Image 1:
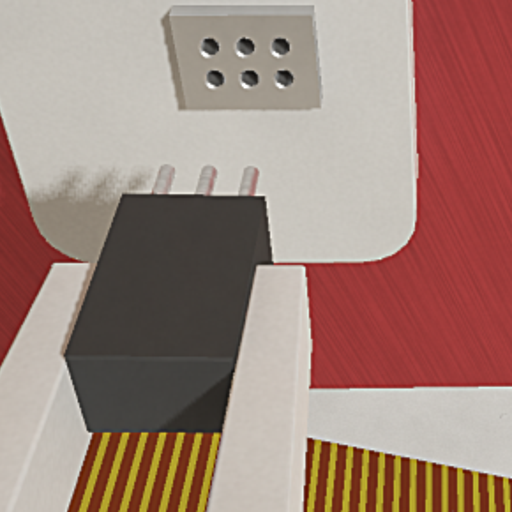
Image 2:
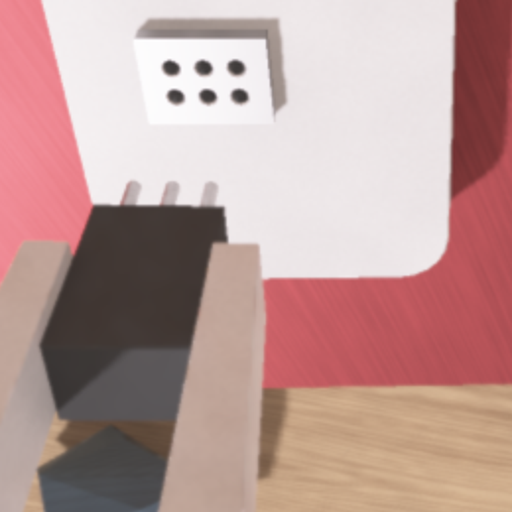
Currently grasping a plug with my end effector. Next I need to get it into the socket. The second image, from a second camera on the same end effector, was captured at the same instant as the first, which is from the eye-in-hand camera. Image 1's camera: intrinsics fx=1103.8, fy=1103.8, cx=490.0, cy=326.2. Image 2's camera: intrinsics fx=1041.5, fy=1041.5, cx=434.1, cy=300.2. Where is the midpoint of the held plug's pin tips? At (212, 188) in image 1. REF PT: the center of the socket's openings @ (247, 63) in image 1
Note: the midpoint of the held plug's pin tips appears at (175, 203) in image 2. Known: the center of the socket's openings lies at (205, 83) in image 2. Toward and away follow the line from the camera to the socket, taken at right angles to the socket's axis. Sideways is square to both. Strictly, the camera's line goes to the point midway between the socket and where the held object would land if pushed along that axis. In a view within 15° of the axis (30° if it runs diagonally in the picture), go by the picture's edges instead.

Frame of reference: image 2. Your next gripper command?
It's lined up and straight, so guide it straight in.

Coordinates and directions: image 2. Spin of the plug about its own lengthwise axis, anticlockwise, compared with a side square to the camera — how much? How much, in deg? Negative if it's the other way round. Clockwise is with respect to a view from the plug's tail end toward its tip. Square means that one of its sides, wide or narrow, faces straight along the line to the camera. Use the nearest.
19
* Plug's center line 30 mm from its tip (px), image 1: (167, 359)
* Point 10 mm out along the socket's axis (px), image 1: (238, 98)
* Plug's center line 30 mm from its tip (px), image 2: (134, 352)
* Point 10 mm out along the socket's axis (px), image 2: (197, 116)
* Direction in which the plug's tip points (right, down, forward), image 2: [-0.04, -0.63, 0.77]
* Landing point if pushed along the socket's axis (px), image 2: (206, 82)
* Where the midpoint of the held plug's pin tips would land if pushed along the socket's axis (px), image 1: (246, 63)

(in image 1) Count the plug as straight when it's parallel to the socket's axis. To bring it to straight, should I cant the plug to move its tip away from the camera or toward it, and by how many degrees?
Tip away from the camera, 2°

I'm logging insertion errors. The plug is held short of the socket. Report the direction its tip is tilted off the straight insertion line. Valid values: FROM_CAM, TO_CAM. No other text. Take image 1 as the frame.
TO_CAM
